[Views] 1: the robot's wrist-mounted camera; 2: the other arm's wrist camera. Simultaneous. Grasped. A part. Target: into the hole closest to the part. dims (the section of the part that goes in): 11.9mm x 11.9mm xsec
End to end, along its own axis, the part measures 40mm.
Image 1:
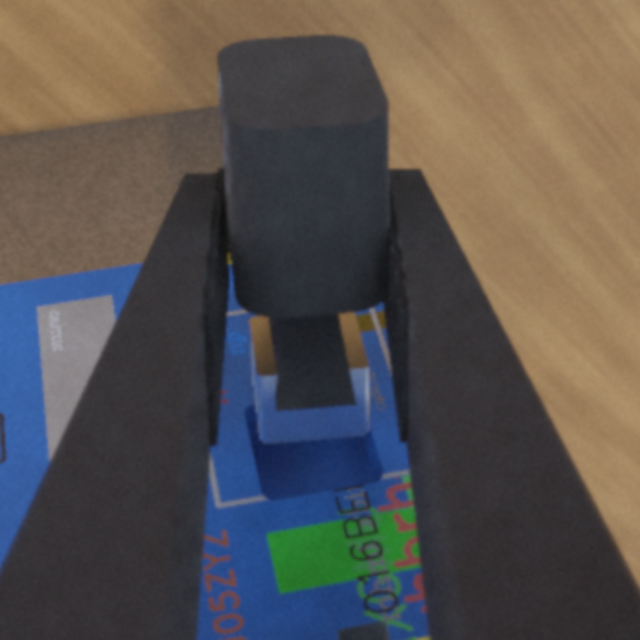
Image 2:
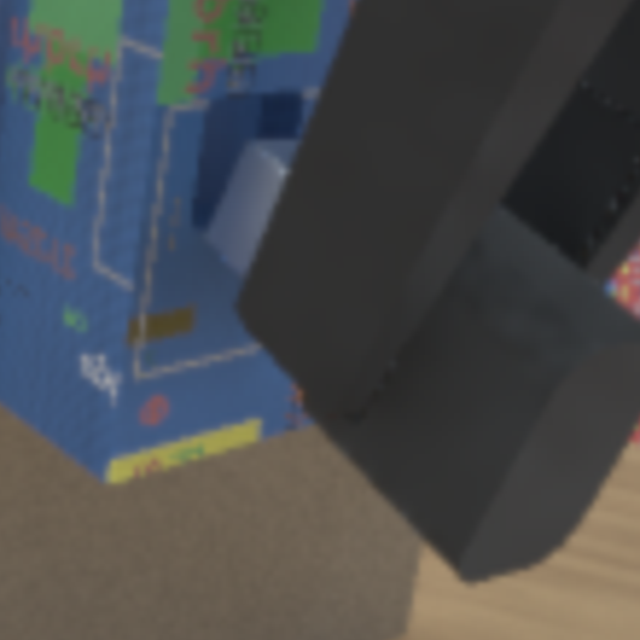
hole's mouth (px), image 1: [312, 442]
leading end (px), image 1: [309, 409]
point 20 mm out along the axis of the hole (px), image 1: [309, 317]
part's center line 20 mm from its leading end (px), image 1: [304, 251]
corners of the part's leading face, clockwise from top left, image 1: [254, 384], [352, 376], [367, 435], [262, 444]
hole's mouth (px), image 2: [248, 158]
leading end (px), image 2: [268, 187]
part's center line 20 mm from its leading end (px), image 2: [403, 312]
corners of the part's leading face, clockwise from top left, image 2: [248, 138], [331, 138], [288, 233], [205, 237]
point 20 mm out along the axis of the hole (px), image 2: [400, 226]
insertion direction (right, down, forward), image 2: [-0.61, -0.26, 0.75]
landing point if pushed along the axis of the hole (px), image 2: [245, 176]
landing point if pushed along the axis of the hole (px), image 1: [309, 429]
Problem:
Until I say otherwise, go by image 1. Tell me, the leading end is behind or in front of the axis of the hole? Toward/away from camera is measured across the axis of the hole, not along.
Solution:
behind
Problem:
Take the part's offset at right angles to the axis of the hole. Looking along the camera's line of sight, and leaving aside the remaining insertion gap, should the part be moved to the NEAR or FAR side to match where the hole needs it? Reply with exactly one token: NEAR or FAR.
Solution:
NEAR
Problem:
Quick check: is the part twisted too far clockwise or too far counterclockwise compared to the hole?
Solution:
clockwise
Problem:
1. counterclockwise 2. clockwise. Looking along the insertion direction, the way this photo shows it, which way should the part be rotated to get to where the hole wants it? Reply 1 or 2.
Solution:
1
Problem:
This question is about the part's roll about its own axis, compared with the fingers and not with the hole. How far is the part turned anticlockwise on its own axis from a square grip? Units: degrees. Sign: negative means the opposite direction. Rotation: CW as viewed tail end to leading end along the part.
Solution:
6
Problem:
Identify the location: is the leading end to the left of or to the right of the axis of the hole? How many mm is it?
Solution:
0.3 mm left
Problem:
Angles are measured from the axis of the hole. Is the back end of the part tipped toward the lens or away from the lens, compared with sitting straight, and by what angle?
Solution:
Away from the lens, 15°
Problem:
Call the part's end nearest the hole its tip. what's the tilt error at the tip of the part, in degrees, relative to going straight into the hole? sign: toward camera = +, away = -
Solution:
+15°
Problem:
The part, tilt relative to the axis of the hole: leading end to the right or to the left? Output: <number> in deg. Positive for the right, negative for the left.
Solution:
0
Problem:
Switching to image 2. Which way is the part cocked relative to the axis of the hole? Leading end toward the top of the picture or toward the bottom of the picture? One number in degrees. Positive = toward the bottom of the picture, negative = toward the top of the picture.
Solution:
-15
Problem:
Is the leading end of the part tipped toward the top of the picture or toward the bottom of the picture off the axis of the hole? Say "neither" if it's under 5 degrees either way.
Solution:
up
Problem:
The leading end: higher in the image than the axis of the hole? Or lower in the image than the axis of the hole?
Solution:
lower
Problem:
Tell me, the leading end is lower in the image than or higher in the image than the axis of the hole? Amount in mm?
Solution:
1.8 mm lower
